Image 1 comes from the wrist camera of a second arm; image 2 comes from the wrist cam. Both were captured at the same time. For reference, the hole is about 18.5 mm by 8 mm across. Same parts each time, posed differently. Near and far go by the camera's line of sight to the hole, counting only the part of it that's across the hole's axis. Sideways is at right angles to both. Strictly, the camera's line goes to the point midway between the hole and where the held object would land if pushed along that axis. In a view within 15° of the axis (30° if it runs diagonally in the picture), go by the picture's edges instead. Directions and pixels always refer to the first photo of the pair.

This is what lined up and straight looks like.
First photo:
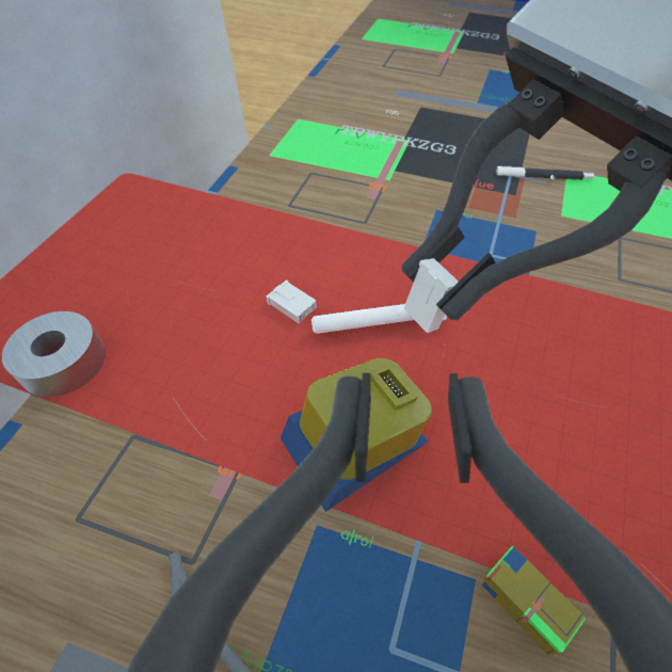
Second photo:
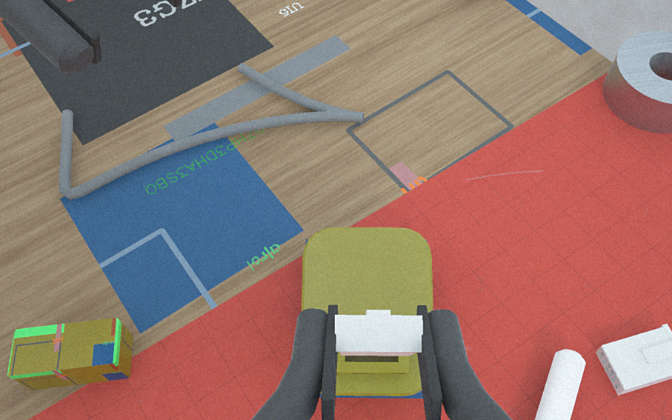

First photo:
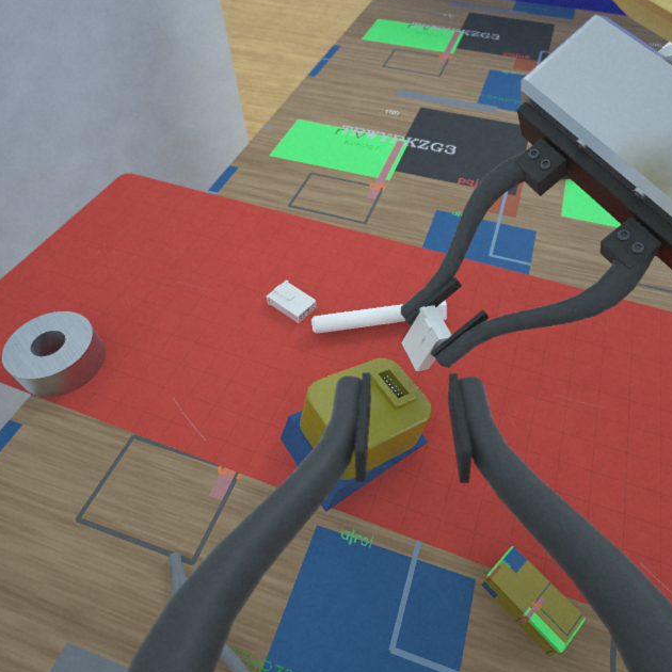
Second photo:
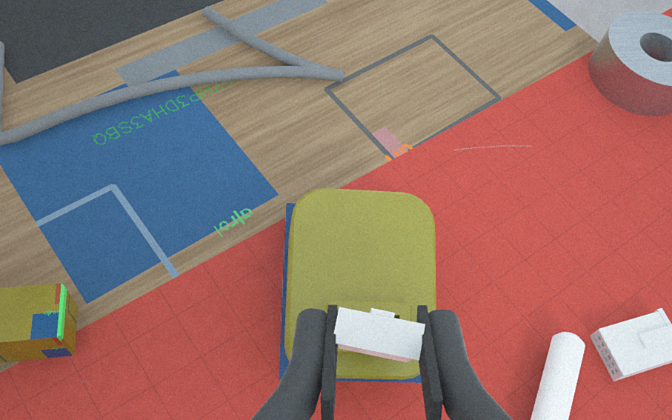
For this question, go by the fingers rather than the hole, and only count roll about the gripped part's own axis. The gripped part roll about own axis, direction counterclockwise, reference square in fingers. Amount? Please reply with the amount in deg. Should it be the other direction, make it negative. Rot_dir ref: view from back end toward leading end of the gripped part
-11
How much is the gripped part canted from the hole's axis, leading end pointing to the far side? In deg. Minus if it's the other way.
5
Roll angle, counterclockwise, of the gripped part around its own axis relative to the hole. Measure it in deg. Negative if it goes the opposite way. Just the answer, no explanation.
-10
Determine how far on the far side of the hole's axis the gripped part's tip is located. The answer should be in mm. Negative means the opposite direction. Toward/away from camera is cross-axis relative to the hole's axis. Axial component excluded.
3
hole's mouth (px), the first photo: (393, 383)
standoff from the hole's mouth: 21 mm

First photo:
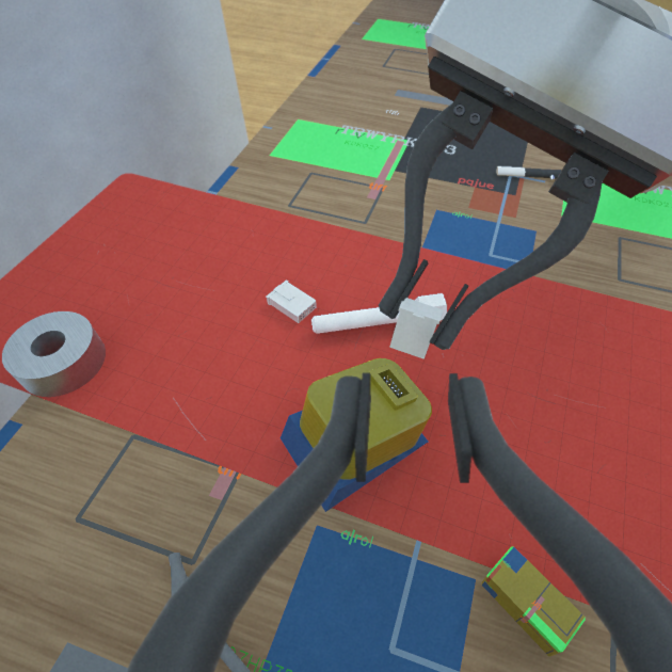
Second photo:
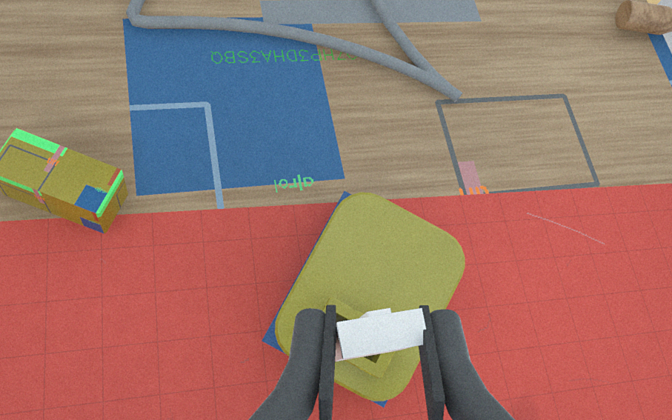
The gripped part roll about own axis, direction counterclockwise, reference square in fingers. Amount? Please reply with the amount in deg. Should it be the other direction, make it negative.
11
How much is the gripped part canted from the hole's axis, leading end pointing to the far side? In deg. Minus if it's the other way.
6
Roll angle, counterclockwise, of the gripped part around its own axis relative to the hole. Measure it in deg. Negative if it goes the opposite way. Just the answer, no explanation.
38
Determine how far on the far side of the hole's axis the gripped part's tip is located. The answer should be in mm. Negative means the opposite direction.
0
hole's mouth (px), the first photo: (393, 383)
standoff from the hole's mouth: 28 mm

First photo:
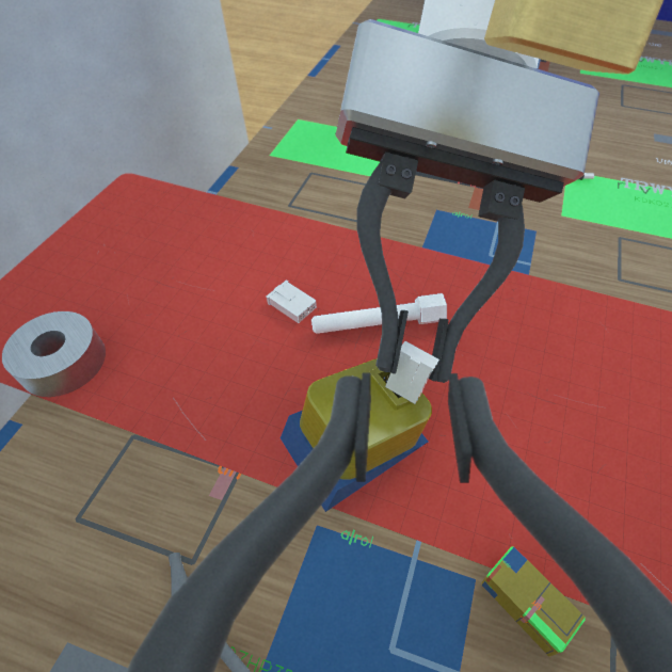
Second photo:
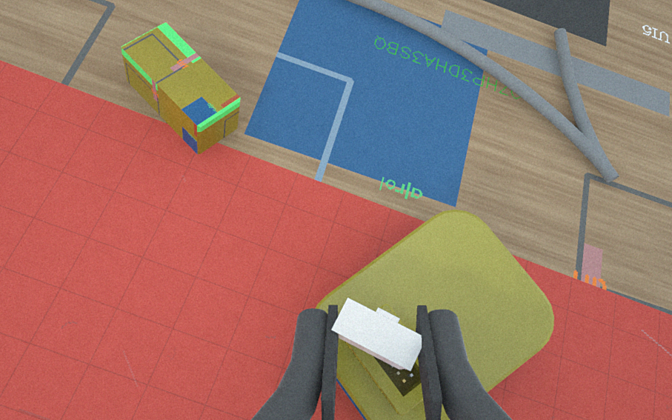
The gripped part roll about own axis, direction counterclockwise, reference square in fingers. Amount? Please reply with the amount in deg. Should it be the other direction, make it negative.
-27
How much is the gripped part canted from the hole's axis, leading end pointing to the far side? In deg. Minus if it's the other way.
0
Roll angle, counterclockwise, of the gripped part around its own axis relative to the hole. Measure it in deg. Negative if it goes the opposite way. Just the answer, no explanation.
26
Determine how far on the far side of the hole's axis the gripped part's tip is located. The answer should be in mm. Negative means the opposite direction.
-3
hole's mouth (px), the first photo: (393, 383)
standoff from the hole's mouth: 0 mm

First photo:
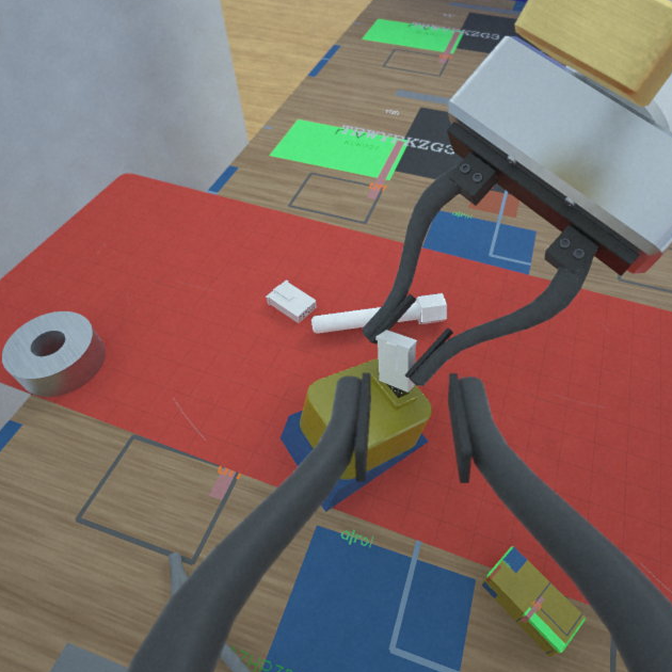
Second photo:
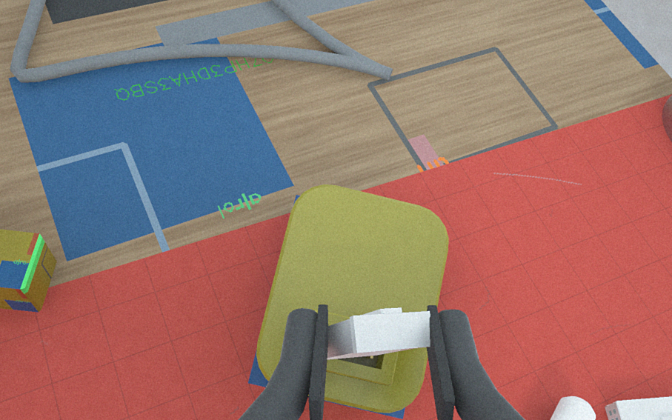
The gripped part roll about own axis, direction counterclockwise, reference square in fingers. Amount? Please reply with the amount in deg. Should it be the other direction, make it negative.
7
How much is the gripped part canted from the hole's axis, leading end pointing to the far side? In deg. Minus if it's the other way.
-4
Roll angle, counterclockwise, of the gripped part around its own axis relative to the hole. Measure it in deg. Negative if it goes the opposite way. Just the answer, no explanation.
18
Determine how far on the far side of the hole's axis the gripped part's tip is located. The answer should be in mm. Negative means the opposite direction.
-2
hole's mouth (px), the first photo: (393, 383)
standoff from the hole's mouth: 3 mm

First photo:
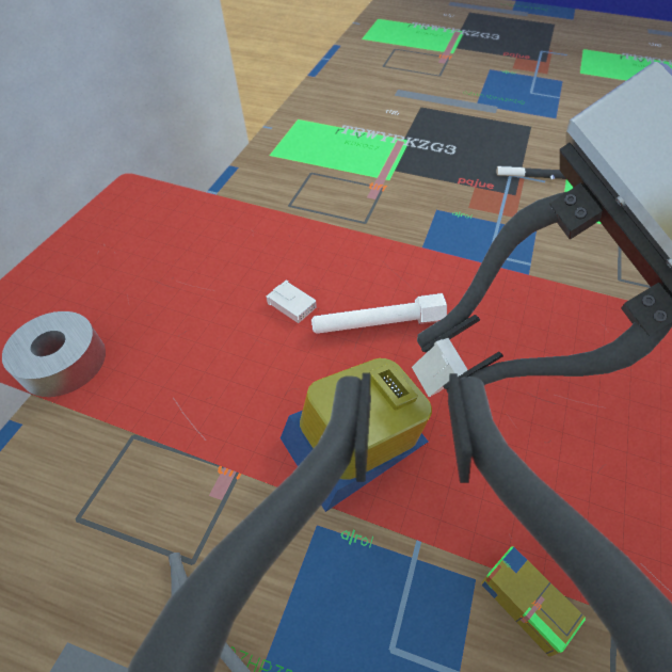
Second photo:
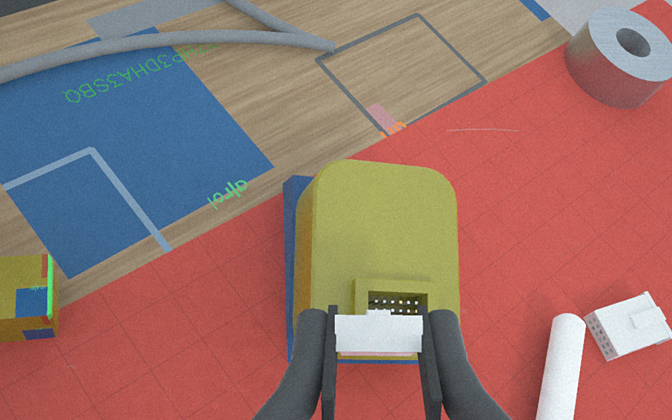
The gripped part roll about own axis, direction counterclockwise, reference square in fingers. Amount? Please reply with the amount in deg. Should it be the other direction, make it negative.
0
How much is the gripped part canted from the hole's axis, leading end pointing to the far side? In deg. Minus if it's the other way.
11
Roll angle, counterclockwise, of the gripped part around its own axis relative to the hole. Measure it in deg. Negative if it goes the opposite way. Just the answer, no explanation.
0
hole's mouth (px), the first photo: (393, 383)
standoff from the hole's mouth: 9 mm
